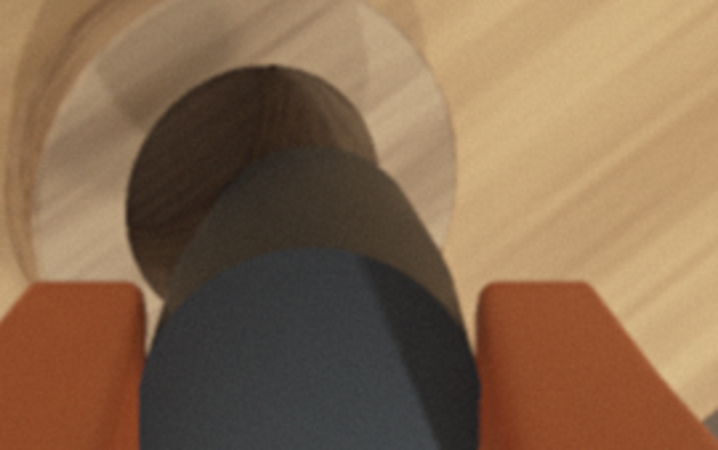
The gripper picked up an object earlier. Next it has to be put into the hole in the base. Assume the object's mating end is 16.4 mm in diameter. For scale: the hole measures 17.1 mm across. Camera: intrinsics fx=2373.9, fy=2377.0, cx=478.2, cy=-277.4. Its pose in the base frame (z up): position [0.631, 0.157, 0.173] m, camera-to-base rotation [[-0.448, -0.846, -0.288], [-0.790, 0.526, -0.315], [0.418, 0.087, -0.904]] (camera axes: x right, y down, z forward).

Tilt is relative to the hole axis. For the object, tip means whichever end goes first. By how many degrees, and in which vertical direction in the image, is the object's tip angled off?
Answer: 2° up

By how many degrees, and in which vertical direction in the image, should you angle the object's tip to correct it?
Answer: 2° down

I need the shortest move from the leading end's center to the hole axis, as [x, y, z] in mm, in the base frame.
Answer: [0.7, -0.2, 0.0]

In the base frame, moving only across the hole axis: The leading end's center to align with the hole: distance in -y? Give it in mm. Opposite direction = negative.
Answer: 0.2

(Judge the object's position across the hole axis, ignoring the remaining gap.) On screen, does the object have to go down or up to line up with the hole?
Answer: Up

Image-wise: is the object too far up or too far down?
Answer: Too far down

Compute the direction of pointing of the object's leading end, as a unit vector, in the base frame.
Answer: [-0.15, -0.33, -0.93]

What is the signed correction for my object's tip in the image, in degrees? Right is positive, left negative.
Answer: -21°

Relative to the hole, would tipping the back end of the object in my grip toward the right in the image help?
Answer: Yes

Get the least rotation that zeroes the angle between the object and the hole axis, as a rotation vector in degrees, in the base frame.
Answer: [19, -9, 0]

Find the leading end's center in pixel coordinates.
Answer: (312, 251)

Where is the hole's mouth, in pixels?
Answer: (255, 197)

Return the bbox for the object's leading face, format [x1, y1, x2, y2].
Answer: [204, 146, 420, 355]

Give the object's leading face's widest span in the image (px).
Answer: 219 px

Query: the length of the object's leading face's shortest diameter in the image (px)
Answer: 208 px

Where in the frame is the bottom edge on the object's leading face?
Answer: (313, 355)

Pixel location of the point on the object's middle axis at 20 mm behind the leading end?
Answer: (310, 386)

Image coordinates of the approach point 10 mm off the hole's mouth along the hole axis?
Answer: (311, 242)

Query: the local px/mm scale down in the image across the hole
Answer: 15.4

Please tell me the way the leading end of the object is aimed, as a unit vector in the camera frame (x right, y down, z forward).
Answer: [-0.06, -0.13, 0.99]

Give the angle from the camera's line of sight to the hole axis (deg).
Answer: 25°

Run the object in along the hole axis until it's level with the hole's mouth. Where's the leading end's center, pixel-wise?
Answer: (258, 207)

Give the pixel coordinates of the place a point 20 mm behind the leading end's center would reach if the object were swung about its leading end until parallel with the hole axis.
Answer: (449, 362)
